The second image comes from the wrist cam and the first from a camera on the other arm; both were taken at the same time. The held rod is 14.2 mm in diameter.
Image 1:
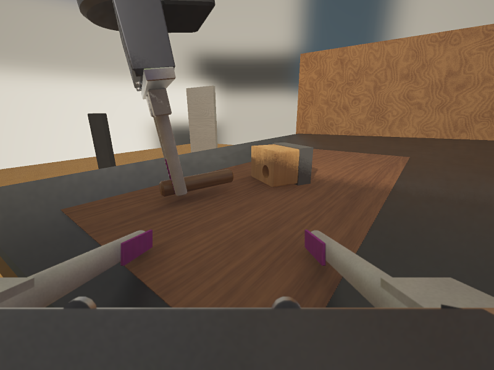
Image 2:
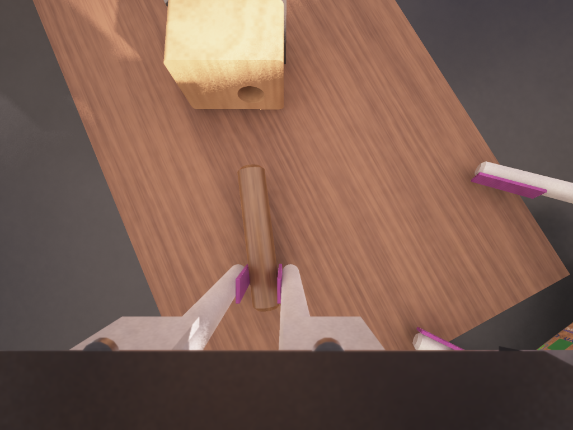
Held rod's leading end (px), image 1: (231, 175)
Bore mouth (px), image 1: (265, 171)
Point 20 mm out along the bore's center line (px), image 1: (249, 173)
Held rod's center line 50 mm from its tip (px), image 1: (184, 184)
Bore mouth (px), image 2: (251, 95)
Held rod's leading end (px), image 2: (250, 167)
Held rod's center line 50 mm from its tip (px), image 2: (262, 264)
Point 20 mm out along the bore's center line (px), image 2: (250, 129)
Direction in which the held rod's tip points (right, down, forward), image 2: [-0.13, -0.99, 0.10]
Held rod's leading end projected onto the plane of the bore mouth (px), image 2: (252, 94)
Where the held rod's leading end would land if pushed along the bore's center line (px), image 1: (265, 171)

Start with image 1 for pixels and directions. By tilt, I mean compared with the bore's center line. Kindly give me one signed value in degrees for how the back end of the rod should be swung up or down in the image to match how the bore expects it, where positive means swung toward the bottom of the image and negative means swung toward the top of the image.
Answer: -4°

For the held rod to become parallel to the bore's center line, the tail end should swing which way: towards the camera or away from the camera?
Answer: Away

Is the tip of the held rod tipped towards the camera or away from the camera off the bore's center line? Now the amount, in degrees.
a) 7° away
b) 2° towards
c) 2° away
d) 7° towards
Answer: a
